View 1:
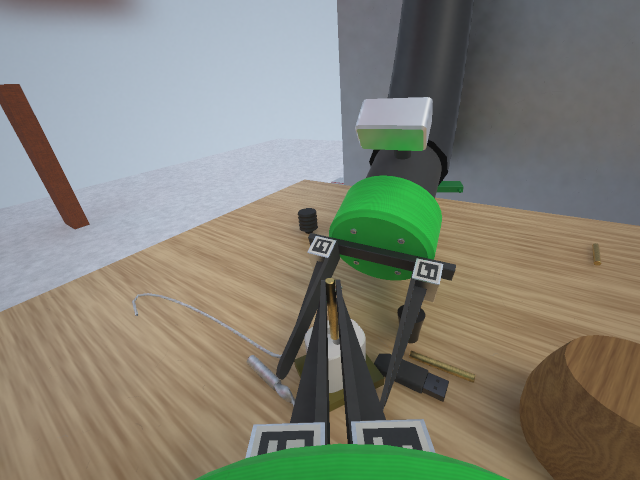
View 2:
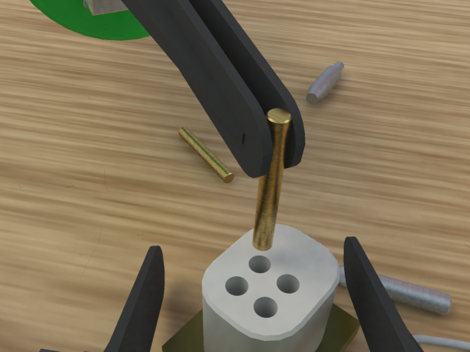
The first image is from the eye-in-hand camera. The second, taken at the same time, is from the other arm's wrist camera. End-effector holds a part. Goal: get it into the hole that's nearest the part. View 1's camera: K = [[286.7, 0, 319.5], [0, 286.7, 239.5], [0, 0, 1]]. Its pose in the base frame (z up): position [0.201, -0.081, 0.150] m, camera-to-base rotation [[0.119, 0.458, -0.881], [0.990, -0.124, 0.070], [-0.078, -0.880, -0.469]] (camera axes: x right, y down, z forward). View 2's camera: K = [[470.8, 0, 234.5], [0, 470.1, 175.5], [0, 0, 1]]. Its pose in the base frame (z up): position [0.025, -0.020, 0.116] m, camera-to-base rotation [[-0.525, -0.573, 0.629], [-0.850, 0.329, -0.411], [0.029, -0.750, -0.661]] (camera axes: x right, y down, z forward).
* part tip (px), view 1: (335, 336)
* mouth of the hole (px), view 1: (337, 340)
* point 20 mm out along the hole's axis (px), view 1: (335, 314)
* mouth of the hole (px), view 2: (259, 264)
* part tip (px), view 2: (262, 243)
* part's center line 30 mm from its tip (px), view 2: (274, 149)
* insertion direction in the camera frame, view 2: [-0.03, 0.75, 0.66]
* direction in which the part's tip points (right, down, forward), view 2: [-0.05, 0.75, 0.66]
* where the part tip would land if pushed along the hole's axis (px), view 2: (260, 257)
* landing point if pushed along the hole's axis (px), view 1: (335, 343)
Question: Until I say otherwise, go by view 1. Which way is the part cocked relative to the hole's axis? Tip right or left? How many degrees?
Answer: right, 1 degree
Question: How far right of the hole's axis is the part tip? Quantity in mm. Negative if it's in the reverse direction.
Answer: -1.3
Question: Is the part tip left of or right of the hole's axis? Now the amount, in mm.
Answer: left, 1.3 mm
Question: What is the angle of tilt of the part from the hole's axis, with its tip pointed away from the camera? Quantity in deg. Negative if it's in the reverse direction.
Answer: -1
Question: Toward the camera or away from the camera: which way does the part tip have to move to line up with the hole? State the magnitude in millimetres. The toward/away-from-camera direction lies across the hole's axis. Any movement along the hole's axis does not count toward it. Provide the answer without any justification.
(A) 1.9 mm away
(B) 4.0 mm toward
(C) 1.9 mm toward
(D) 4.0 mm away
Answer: A
